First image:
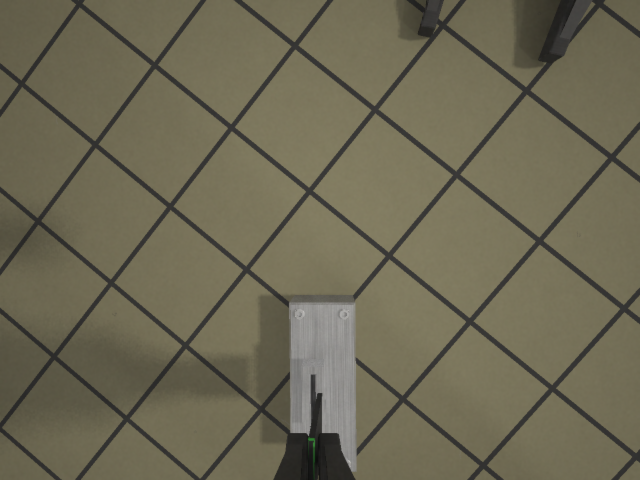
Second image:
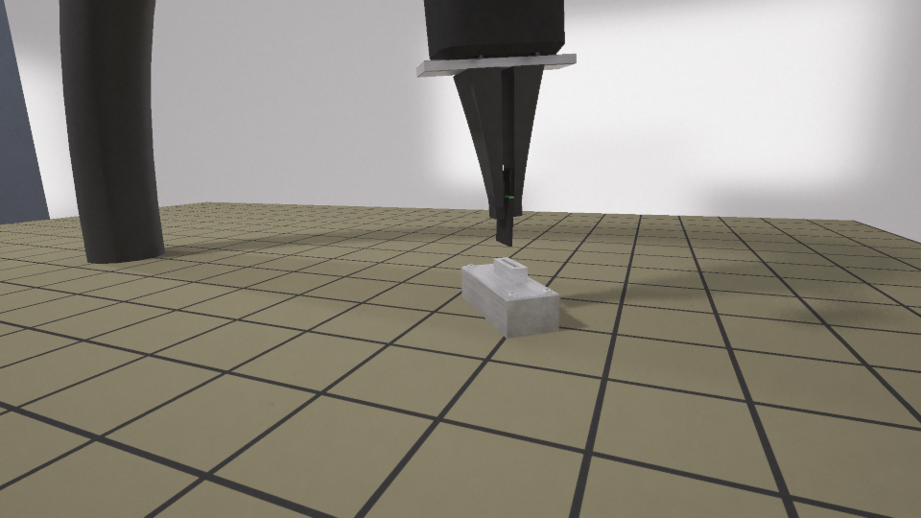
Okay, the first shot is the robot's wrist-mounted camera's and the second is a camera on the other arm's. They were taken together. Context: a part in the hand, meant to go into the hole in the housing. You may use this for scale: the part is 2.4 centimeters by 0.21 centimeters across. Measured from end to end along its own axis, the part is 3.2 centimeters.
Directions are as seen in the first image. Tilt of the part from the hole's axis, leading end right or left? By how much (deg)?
right, 2 degrees
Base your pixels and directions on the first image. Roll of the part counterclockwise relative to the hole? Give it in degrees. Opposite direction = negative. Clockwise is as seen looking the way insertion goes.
-1
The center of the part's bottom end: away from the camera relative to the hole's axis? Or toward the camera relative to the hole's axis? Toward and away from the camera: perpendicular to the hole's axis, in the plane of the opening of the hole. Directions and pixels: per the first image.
away
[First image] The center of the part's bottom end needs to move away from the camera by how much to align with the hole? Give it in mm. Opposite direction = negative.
-1.4
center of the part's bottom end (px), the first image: (319, 420)
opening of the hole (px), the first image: (313, 400)
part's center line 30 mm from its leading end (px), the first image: (311, 470)
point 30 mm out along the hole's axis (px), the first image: (307, 440)
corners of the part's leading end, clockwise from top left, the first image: (317, 392), (322, 392), (321, 447), (317, 446)
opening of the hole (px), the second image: (509, 262)
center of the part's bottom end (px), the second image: (503, 243)
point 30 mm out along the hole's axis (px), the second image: (510, 218)
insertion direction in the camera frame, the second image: [0.02, 0.98, 0.21]
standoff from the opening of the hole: 13.0 mm
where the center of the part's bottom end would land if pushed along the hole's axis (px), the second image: (503, 262)
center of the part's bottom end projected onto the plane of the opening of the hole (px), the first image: (321, 404)
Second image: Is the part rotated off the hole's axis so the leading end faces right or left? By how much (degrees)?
left, 2 degrees
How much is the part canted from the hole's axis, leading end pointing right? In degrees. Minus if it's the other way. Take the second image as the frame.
-2
